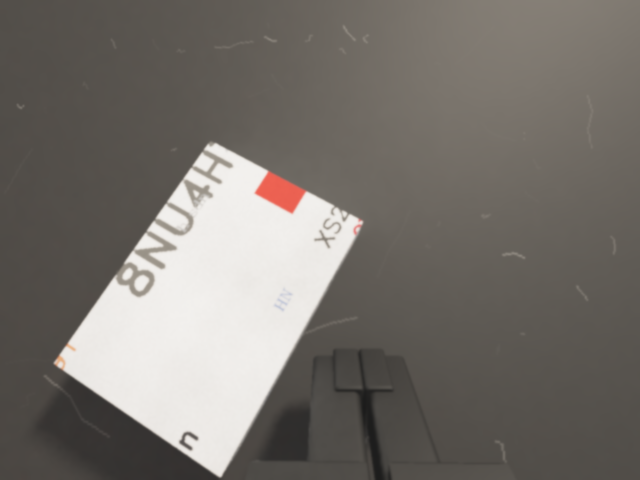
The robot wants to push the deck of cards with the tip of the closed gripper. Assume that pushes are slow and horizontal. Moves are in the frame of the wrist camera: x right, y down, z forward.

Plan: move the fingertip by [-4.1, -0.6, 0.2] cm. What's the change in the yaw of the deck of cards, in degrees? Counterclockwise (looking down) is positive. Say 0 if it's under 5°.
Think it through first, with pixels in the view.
The push goes from [357, 370] to [229, 349].
In the view, it goes mostly left.
The center of mass is at [223, 291].
The push's line passes below the center of mass.
Pushing left, below the center of mass, turns it clockwise.
Answer: -30

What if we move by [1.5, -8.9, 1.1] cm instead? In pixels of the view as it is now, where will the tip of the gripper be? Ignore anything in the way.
[398, 104]

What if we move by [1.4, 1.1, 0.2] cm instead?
[399, 400]

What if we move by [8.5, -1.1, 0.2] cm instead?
[616, 332]

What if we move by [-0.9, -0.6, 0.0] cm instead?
[329, 352]
